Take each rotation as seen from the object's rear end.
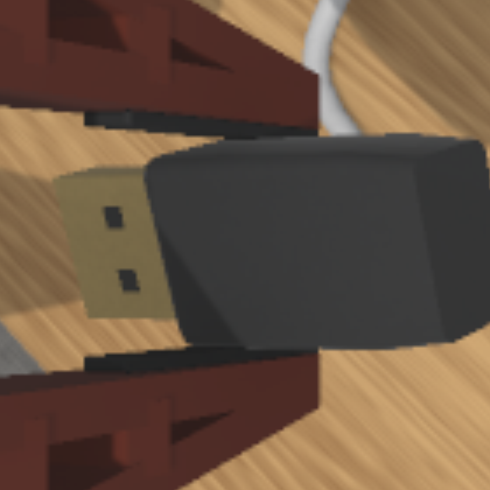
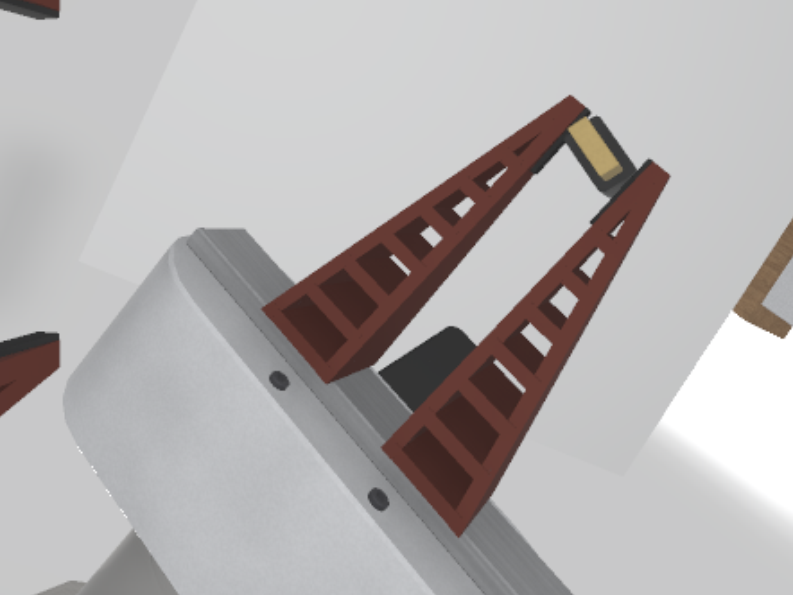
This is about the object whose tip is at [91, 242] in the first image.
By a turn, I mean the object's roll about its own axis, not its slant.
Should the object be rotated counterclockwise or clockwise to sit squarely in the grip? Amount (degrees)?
clockwise, 15 degrees
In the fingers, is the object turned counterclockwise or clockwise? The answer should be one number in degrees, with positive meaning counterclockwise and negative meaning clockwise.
15
